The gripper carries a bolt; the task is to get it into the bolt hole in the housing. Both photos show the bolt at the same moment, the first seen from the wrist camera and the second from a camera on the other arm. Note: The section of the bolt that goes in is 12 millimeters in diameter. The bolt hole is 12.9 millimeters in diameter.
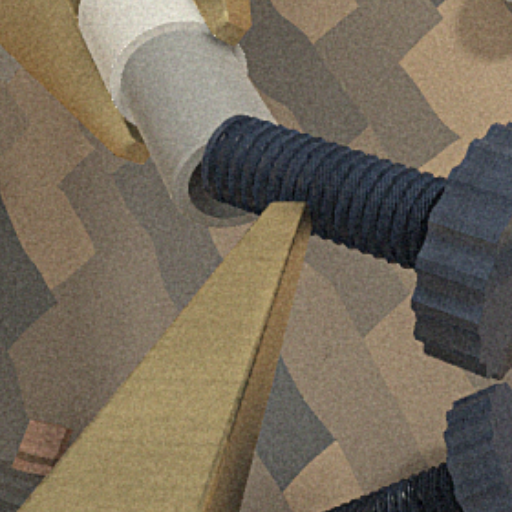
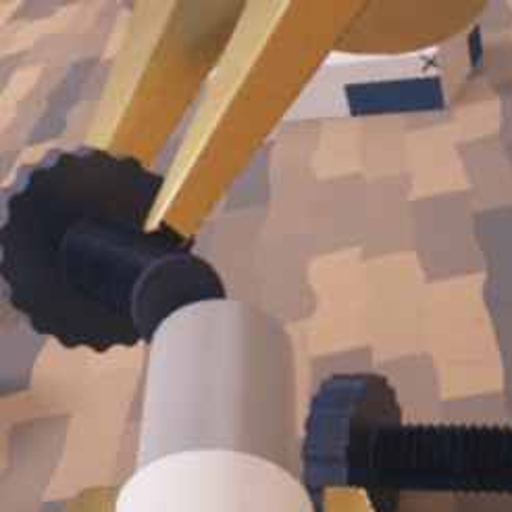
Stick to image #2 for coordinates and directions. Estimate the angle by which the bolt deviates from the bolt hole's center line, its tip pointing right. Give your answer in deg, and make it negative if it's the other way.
21
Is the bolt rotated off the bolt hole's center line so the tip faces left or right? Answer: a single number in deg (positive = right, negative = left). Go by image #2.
21
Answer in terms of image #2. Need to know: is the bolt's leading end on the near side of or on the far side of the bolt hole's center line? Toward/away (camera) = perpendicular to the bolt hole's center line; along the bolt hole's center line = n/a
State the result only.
near side
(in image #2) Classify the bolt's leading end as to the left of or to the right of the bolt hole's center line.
left
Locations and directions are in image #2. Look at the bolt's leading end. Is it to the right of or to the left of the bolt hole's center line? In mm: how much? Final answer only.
left, 5.3 mm
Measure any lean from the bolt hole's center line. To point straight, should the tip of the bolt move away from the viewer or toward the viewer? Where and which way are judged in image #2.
away
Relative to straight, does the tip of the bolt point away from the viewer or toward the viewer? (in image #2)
toward
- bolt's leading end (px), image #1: (231,157)
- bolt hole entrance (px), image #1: (237,180)
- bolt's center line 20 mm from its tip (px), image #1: (364,202)
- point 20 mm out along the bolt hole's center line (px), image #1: (291,277)
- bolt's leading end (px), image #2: (181,305)
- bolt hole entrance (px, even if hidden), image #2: (223,356)
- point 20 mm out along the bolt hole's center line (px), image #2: (228,257)
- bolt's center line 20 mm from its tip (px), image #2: (131,273)
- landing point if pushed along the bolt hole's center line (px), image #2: (179,322)
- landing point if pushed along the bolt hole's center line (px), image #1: (223,143)
